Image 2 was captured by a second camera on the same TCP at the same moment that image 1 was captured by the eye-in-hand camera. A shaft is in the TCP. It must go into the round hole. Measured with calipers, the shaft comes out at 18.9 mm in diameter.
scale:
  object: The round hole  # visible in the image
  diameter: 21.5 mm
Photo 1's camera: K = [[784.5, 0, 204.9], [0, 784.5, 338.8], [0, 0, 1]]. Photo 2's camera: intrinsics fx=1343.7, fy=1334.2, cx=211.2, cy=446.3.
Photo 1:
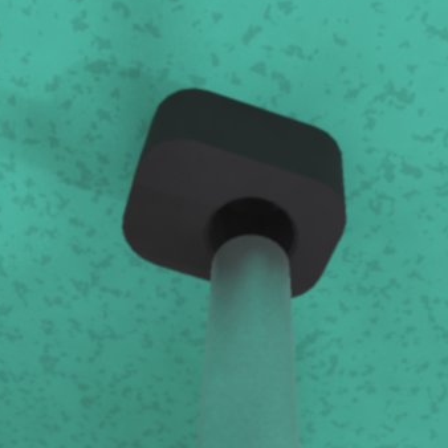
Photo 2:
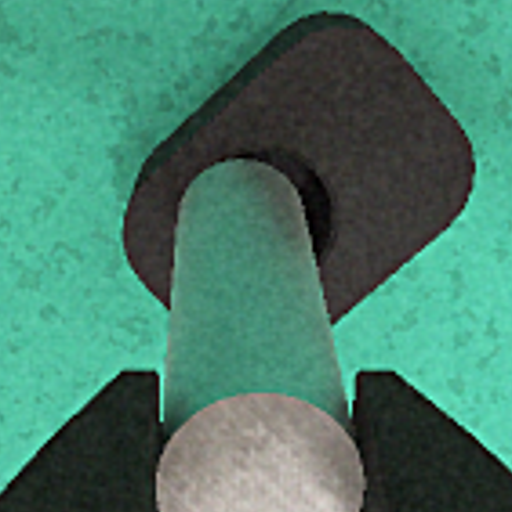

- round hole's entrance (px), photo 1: [250, 237]
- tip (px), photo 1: [250, 268]
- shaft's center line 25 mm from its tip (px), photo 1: [249, 331]
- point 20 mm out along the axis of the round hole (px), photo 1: [246, 286]
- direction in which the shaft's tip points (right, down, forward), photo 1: [0.05, -0.63, 0.78]
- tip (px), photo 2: [240, 221]
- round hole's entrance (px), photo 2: [263, 220]
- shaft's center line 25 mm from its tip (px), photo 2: [244, 273]
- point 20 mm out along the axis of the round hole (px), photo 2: [267, 251]
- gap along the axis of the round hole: 8 mm
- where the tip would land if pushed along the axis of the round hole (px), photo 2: [240, 211]
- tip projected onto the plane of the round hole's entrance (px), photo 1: [252, 250]

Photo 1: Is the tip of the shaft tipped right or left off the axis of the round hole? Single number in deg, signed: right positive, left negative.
-2.4

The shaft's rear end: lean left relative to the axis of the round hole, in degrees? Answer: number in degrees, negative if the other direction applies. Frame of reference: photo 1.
-2.4

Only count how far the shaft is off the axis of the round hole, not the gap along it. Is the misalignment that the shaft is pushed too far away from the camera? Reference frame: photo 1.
Yes

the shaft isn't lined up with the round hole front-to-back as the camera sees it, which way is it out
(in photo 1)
back, away from the camera

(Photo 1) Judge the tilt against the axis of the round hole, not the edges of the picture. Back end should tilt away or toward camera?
away

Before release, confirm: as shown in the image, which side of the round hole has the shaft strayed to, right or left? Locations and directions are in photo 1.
Right

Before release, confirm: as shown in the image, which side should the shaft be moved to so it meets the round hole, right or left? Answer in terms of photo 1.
Left
